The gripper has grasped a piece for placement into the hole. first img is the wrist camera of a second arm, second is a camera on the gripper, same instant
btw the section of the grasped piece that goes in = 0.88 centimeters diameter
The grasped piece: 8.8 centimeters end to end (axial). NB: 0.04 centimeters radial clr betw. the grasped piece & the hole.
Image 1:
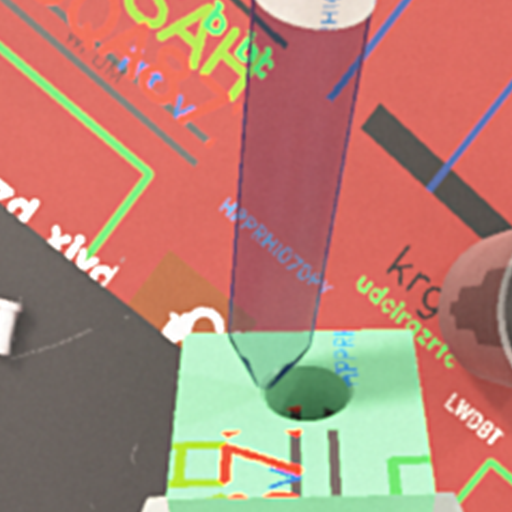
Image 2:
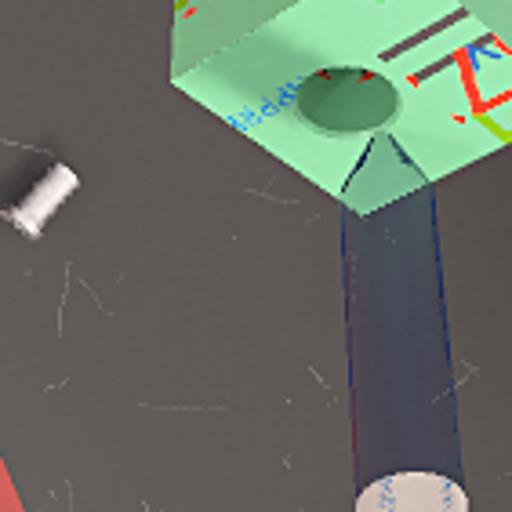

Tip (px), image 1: x=264, y=382
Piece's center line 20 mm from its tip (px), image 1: x=281, y=242
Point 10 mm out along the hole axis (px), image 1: x=306, y=315
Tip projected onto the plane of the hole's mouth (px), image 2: x=382, y=127
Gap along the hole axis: 2 mm

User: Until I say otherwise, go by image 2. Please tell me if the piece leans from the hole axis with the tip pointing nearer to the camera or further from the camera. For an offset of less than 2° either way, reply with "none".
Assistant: Further

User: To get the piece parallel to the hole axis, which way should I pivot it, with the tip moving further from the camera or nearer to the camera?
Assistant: Nearer
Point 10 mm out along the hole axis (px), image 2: x=346, y=194
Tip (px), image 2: x=382, y=140

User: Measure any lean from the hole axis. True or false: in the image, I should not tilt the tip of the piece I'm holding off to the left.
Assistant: True
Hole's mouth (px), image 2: x=347, y=104
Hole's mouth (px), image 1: x=306, y=389
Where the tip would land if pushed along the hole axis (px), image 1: x=264, y=392

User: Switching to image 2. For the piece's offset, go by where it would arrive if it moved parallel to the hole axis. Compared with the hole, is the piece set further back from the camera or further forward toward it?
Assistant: Further back
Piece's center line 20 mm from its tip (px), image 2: x=394, y=294

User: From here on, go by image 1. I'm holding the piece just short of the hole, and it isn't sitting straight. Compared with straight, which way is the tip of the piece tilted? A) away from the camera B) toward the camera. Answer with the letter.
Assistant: A
